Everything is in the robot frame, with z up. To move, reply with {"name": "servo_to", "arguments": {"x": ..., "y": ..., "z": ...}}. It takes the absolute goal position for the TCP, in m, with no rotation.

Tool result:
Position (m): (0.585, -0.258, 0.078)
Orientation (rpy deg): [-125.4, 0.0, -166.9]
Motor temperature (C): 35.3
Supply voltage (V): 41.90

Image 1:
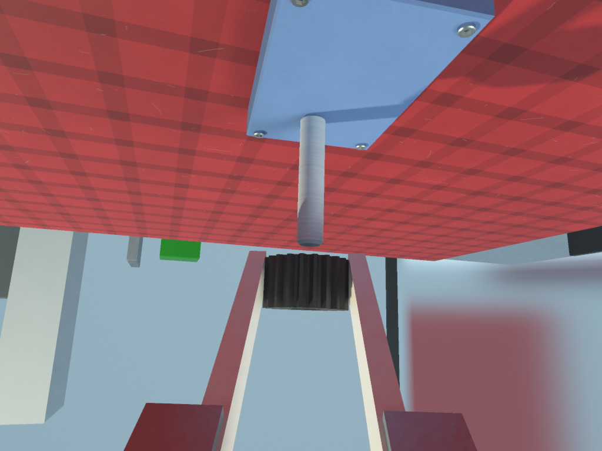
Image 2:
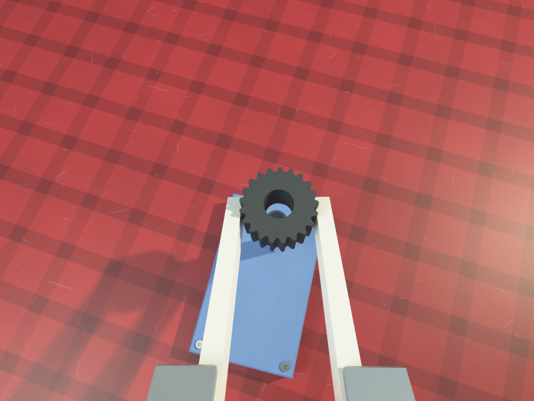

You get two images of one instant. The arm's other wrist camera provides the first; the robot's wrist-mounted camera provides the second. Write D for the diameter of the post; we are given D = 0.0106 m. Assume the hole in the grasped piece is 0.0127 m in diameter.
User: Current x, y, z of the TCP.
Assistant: (0.585, -0.258, 0.078)
